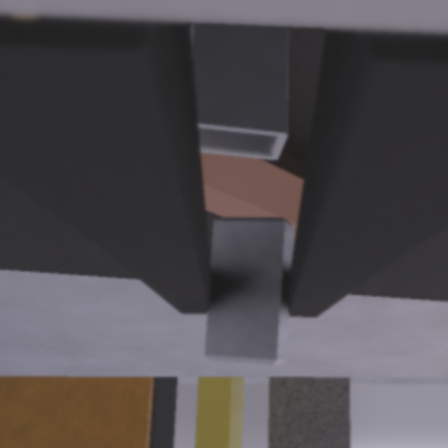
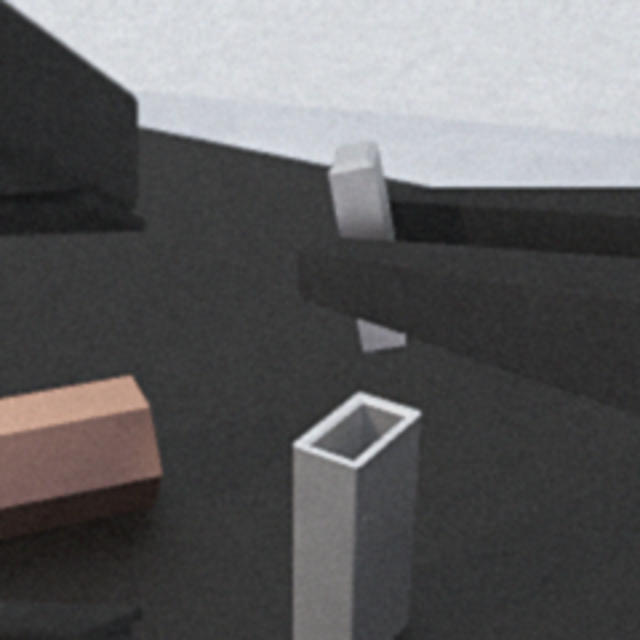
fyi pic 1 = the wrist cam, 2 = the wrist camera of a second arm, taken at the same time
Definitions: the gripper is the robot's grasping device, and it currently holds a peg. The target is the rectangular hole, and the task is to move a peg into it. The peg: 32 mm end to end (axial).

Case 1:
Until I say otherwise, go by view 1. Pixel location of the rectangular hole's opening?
(234, 142)
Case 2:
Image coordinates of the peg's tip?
(254, 218)
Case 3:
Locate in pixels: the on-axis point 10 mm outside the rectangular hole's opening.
(233, 179)
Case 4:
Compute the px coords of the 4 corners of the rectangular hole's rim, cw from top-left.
(197, 128), (277, 137), (270, 155), (193, 147)
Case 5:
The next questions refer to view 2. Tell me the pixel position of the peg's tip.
(387, 336)
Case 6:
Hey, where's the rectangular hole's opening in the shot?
(358, 428)
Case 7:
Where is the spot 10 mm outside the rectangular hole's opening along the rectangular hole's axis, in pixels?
(359, 381)
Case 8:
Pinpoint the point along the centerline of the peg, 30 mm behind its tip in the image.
(355, 165)
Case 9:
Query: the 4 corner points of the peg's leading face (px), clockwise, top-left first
(375, 324), (403, 320), (400, 349), (371, 354)
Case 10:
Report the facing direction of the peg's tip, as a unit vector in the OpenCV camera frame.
[0.22, 0.91, 0.36]
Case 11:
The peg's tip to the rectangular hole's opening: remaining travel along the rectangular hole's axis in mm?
22.8 mm
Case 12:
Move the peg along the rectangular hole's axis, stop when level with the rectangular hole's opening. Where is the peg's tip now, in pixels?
(382, 450)
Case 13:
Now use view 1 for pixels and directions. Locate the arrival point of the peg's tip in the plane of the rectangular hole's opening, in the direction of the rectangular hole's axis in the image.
(256, 128)
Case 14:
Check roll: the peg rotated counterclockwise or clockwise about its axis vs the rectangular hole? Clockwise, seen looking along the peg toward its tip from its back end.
counterclockwise
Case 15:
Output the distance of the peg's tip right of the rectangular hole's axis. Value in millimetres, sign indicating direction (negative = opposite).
5.1
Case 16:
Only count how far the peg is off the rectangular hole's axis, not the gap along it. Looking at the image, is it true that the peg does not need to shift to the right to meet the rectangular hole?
Yes
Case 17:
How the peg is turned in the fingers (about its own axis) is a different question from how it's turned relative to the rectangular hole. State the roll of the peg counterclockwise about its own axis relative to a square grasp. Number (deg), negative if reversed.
20
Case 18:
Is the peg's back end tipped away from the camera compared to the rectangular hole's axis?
yes
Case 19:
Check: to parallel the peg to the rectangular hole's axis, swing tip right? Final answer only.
no
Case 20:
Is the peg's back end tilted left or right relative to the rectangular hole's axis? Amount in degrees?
left, 2°
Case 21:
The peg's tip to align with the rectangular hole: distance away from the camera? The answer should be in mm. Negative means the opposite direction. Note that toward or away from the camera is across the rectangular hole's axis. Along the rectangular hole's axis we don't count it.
6.9
